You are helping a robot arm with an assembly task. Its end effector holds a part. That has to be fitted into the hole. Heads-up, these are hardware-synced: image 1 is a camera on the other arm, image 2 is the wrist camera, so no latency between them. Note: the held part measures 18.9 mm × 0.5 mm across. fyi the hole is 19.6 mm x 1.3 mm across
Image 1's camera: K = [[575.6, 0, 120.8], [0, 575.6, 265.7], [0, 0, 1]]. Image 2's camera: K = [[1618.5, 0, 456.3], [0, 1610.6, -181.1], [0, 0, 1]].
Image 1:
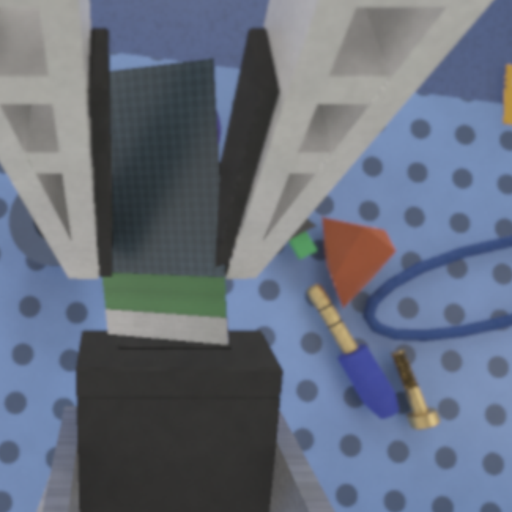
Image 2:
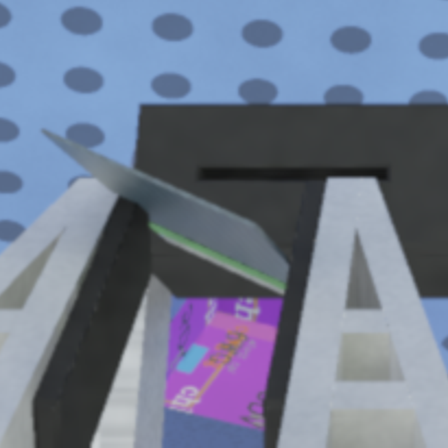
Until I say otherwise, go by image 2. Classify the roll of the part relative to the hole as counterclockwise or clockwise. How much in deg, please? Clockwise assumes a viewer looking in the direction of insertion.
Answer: Clockwise, 24 degrees
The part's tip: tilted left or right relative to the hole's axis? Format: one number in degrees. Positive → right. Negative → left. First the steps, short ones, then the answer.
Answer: Tip at (253, 277)
30 mm back along its center line: (174, 203)
If it were straight, that would be at (210, 212)
The difference has a component of 37.0 px left
At about 12.54 px/mm, that's 37.0 / 12.54 = 3.0 mm
Its back end leans asin(3.0 / 30) = 6° that way, so its tip points right
So: 6
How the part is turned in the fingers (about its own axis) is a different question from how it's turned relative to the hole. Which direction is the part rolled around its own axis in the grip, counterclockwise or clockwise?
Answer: Clockwise
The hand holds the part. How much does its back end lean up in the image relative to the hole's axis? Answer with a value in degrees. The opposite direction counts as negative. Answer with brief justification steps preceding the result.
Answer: Tip at (253, 277)
30 mm back along its center line: (174, 203)
If it were straight, that would be at (210, 212)
The difference has a component of 9.6 px up in the image
At about 12.6 px/mm, that's 9.6 / 12.6 = 0.8 mm
Its back end leans asin(0.8 / 30) = 2° that way, so its tip points down in the image
So: 2
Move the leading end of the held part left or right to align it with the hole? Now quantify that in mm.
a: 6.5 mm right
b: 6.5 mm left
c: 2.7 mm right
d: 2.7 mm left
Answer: c
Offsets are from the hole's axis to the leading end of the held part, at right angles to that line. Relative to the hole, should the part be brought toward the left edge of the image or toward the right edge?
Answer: It should be brought toward the right edge.
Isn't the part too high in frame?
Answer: No
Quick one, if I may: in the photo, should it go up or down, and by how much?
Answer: Up, 11.8 mm
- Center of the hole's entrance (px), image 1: (175, 347)
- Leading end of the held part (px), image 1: (165, 338)
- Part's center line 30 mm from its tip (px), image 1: (148, 132)
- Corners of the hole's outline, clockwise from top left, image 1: (118, 345), (231, 345), (232, 349), (118, 349)
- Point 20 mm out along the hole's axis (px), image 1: (178, 235)
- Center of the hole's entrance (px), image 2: (293, 173)
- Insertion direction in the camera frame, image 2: [0.00, 0.43, 0.90]
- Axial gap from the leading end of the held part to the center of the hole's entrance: 7.4 mm
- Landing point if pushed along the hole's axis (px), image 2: (261, 289)
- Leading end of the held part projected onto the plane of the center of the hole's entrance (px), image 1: (164, 381)
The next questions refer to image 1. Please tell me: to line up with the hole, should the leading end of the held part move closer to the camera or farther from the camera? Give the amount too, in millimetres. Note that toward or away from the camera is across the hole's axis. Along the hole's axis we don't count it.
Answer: Farther, 12.0 mm
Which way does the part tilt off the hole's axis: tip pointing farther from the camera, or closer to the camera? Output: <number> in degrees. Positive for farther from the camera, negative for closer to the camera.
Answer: -1
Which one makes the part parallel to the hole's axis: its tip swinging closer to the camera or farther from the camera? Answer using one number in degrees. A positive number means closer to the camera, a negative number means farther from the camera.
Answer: -1
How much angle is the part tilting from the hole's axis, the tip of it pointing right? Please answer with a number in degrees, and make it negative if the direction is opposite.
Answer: 6
